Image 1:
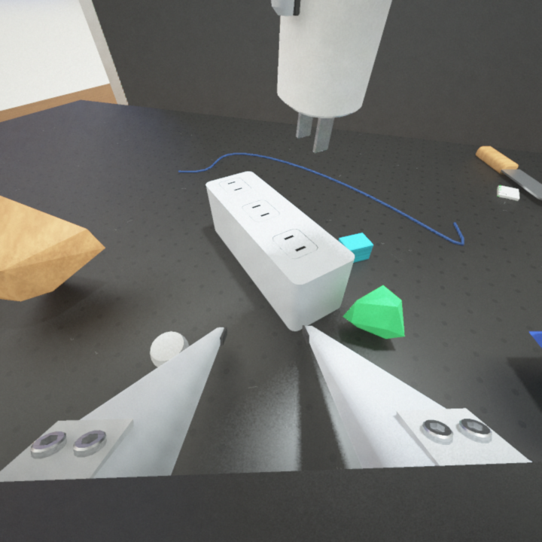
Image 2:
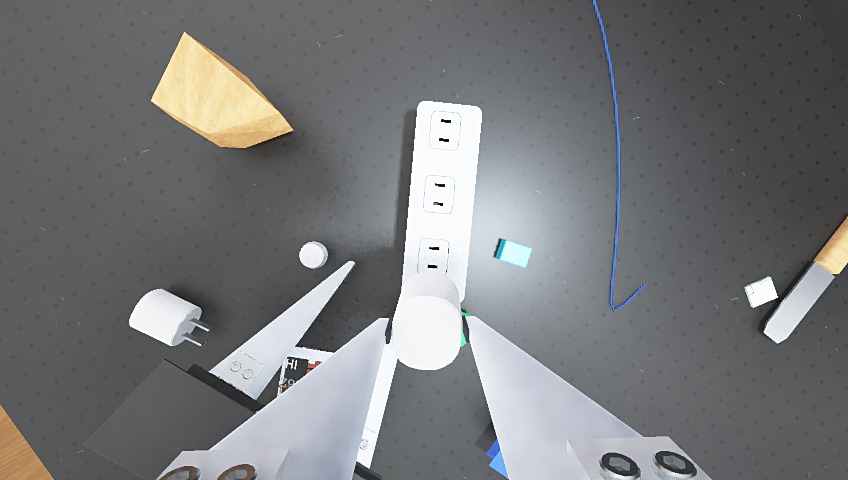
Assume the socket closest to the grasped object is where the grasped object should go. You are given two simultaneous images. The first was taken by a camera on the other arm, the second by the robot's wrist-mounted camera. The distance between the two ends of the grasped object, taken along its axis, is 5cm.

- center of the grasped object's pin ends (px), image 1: [311, 143]
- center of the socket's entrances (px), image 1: [294, 242]
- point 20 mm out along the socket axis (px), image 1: [296, 215]
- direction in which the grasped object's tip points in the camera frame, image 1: [-0.03, 0.58, 0.81]
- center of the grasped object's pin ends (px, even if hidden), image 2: [430, 290]
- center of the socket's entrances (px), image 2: [433, 257]
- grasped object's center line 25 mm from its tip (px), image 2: [428, 309]
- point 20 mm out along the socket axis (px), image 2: [434, 260]
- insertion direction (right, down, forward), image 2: [-0.04, -0.05, 1.00]
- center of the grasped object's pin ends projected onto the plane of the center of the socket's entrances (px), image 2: [427, 272]
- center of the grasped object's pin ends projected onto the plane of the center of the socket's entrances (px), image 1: [301, 254]

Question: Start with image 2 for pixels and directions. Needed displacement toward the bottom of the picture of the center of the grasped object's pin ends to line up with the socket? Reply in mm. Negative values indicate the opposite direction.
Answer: -10.6

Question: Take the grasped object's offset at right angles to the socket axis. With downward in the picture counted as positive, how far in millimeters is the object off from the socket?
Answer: +10.6 mm

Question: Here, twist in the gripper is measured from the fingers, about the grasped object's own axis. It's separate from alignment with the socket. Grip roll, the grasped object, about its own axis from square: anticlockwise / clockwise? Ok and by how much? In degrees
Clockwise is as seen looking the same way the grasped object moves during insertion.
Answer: 8 degrees clockwise

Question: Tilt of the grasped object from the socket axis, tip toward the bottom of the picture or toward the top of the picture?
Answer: up

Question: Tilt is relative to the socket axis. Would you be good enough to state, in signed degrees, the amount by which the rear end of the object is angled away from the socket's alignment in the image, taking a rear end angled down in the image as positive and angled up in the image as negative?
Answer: +9°

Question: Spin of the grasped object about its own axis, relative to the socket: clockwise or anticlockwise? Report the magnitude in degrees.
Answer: 2 degrees clockwise

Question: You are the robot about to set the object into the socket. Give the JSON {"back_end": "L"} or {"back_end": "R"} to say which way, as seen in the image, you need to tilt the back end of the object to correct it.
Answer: {"back_end": "R"}

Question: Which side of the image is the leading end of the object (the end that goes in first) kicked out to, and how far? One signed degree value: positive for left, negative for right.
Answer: -3°
